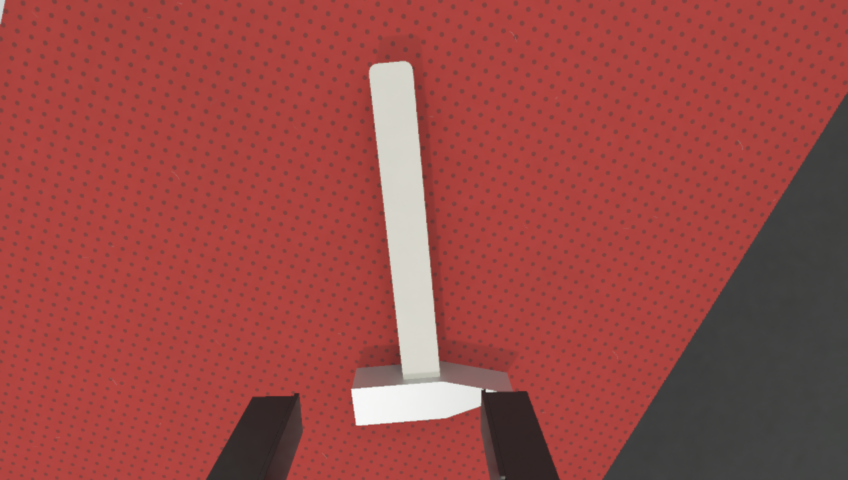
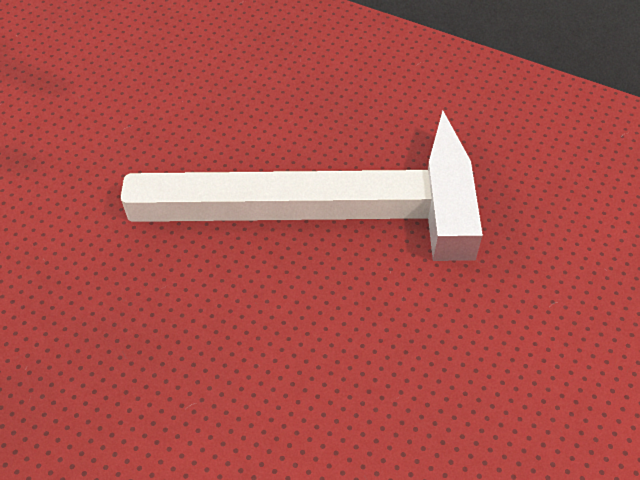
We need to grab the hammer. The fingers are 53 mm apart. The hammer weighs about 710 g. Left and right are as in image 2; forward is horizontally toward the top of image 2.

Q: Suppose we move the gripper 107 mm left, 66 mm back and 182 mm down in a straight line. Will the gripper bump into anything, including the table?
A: No
